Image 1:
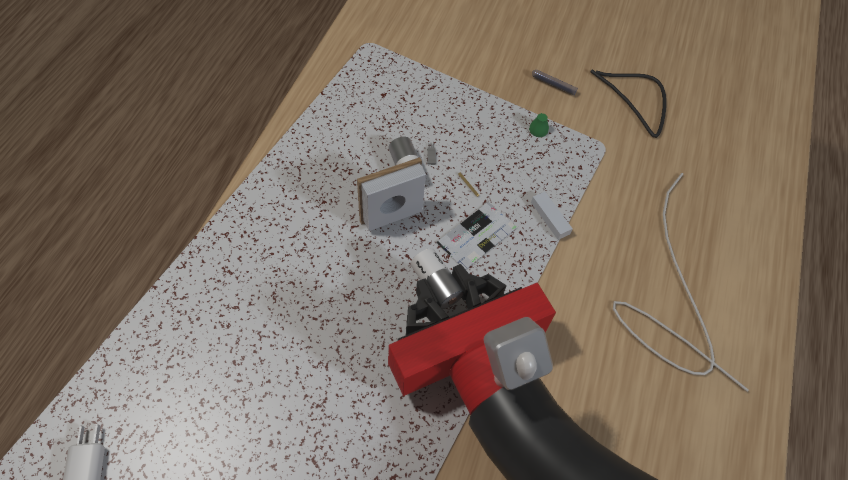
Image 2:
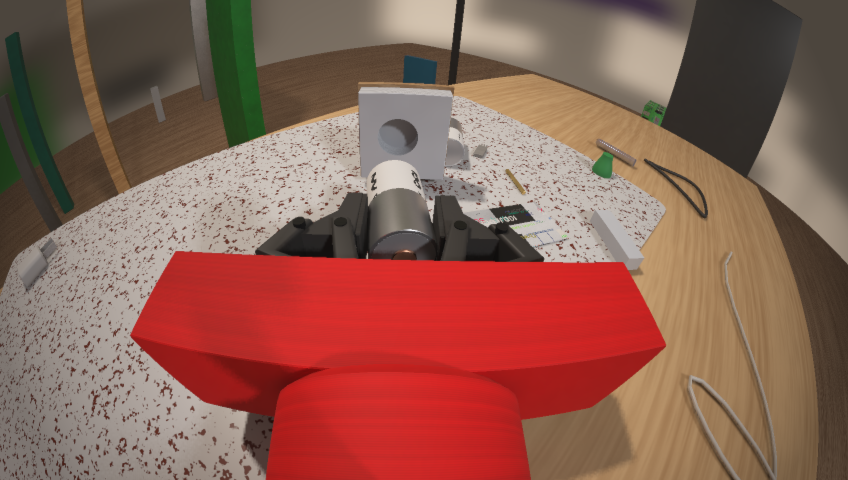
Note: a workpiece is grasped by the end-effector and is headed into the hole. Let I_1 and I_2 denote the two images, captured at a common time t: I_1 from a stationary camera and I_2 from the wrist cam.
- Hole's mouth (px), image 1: (392, 204)
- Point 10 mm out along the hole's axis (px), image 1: (397, 212)
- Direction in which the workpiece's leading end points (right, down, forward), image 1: [-0.52, -0.75, 0.41]
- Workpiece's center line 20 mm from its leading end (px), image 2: (396, 208)
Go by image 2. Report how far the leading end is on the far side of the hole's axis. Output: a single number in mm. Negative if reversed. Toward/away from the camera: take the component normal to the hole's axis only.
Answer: -5.2
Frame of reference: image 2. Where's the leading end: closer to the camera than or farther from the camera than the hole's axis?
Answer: Closer
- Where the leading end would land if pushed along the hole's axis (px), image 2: (397, 130)
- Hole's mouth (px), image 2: (397, 137)
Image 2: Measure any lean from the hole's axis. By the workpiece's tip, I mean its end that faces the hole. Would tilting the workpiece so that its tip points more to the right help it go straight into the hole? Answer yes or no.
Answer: yes
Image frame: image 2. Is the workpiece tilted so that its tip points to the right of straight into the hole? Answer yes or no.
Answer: no
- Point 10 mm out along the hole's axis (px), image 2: (397, 143)
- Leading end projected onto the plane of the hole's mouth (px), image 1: (392, 201)
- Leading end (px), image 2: (393, 183)
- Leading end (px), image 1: (422, 257)
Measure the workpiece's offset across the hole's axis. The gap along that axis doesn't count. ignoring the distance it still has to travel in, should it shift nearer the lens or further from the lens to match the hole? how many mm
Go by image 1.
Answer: further from the lens, 5.1 mm
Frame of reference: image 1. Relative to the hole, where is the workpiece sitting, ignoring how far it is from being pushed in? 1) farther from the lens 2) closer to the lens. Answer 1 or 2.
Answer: 2
